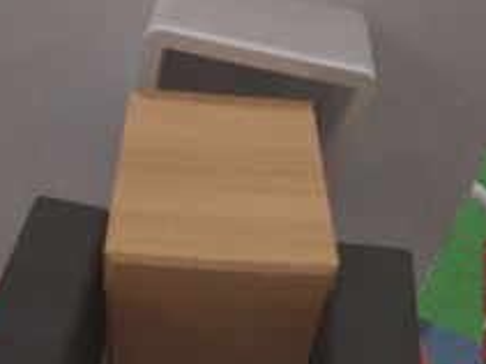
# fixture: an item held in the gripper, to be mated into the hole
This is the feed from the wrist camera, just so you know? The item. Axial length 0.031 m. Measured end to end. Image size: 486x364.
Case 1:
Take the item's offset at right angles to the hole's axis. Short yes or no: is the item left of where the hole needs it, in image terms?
Yes
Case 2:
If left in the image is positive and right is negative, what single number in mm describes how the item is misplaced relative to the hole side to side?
+3.3 mm
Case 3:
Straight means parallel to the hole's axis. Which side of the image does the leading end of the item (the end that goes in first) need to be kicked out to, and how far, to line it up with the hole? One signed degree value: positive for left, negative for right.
-5°
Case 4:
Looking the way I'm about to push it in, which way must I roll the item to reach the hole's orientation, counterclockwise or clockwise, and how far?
Clockwise, 6°.
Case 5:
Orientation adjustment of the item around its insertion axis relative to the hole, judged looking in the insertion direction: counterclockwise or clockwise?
clockwise
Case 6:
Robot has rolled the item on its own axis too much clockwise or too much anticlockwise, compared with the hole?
anticlockwise
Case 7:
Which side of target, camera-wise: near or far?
Far.
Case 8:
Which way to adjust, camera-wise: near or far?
Near.
